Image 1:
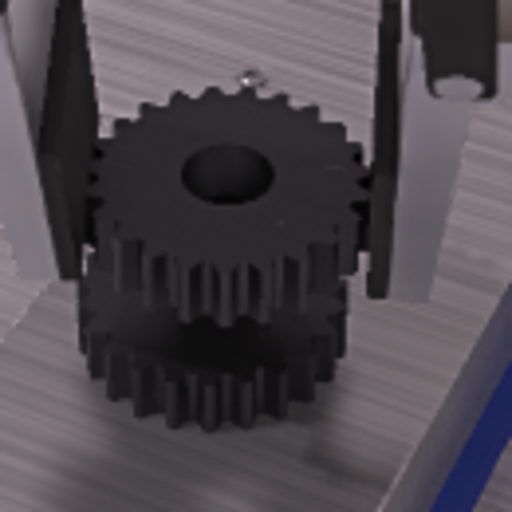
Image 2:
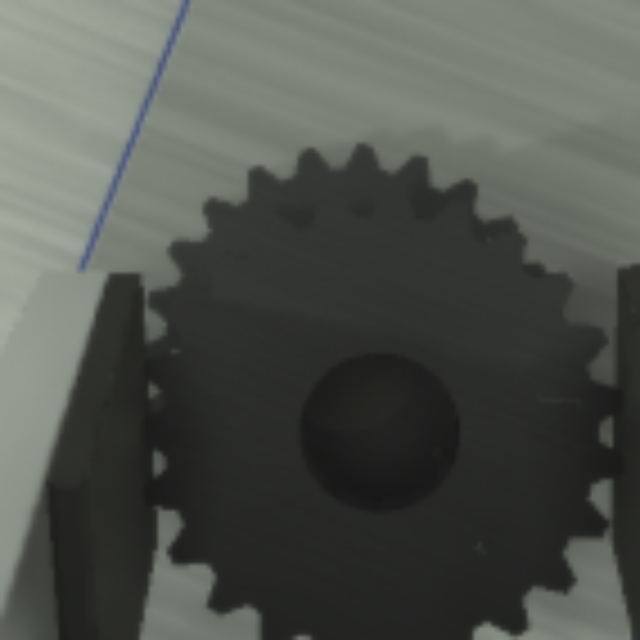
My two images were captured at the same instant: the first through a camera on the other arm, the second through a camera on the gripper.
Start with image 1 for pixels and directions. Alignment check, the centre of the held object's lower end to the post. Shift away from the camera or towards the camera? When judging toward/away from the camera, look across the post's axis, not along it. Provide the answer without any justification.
away
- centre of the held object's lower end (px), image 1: (227, 225)
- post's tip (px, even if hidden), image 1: (211, 210)
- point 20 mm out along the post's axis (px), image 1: (209, 81)
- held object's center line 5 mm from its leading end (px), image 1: (227, 194)
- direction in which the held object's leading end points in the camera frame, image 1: [0.00, 0.84, 0.54]
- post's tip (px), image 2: (347, 359)
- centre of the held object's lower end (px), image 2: (379, 424)
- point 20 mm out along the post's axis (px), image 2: (339, 371)
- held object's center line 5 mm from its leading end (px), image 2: (379, 429)
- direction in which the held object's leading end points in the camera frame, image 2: [0.04, 0.03, 1.00]
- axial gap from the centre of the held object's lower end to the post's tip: 1.8 mm
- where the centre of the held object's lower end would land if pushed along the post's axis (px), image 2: (379, 423)
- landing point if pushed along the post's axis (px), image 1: (227, 237)
